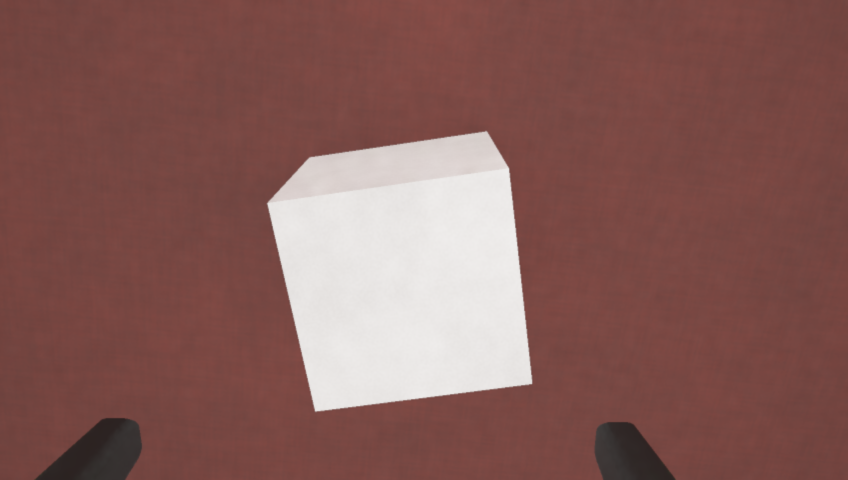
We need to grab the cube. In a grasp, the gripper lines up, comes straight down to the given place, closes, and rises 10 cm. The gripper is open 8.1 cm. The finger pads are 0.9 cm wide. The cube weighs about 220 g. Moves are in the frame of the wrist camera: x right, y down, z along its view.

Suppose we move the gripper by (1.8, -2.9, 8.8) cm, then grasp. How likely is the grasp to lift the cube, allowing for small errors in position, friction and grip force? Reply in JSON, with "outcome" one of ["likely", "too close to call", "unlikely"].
{"outcome": "unlikely"}

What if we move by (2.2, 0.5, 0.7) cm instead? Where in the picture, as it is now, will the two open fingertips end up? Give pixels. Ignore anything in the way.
(272, 452) and (703, 455)

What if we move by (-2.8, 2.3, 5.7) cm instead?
(130, 456) and (434, 458)

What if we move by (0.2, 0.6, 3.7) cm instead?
(219, 413) and (562, 416)

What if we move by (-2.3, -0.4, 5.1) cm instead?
(137, 358) and (451, 361)
